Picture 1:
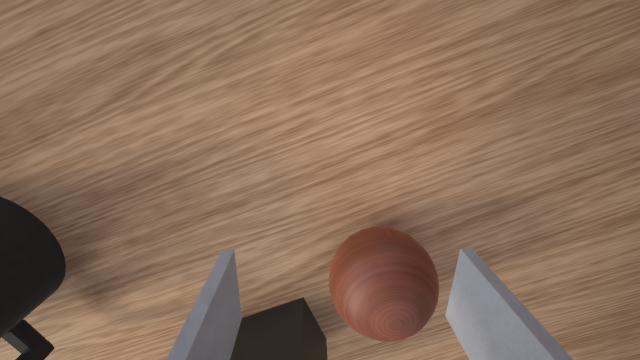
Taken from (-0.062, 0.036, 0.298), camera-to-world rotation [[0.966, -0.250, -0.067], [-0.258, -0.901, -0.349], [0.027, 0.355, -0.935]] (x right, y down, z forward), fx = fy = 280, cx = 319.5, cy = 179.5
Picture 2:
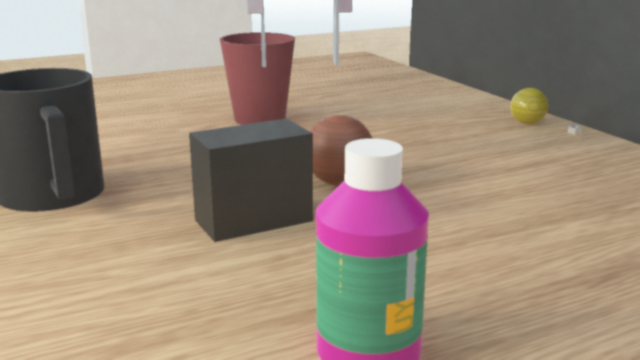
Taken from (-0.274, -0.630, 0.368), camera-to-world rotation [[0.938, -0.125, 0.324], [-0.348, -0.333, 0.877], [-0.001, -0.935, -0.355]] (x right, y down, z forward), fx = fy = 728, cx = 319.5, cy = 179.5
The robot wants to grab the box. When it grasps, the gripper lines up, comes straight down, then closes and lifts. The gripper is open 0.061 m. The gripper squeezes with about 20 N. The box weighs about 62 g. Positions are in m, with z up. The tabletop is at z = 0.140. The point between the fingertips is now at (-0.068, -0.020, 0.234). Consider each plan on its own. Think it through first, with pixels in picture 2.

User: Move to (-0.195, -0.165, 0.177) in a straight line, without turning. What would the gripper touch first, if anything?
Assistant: Path of the gripper's tip: (300, 63) to (193, 199)
Height above the table: 0.094 m to 0.037 m
After 0.103 m, a finger hits the box at (291, 121).
Answer: The box

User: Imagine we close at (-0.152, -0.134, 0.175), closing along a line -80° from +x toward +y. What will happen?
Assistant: Open fingertips: (226, 167) and (260, 192)
Their height above the table: 0.035 m
Way in: clear.
The fingers overlap it by 0.035 m from their tips.
Width at the pads: 0.045 m
Once gripped, the pads press on it head-on.
Weight: about 62 g
Center of mass: (252, 177), 0.008 m horizontally from the middle of where it's gripped
The pads can hold that.
Answer: It's held firmly, and lifts cleanly.

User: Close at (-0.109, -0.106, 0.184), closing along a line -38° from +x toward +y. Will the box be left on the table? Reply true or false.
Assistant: Open fingertips: (250, 147) and (322, 155)
Their height above the table: 0.044 m
Way in: clear.
The fingers overlap it by 0.027 m from their tips.
They meet a corner or a slope.
That's too steep for friction to hold.
Answer: true

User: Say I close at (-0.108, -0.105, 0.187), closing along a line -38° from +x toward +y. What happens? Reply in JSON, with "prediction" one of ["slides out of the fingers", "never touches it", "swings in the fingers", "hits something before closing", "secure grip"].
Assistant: Open fingertips: (252, 143) and (324, 150)
Their height above the table: 0.047 m
Way in: clear.
The fingers overlap it by 0.024 m from their tips.
They meet a corner or a slope.
That's too steep for friction to hold.
Answer: {"prediction": "slides out of the fingers"}

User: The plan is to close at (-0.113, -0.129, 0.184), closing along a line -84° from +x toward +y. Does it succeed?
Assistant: Open fingertips: (274, 148) and (307, 172)
Their height above the table: 0.044 m
Way in: clear.
The fingers overlap it by 0.026 m from their tips.
Width at the pads: 0.044 m
Once gripped, the pads press on it head-on.
Weight: about 62 g
Center of mass: (252, 177), 0.034 m horizontally from the middle of where it's gripped
The pads can hold that.
Answer: Yes
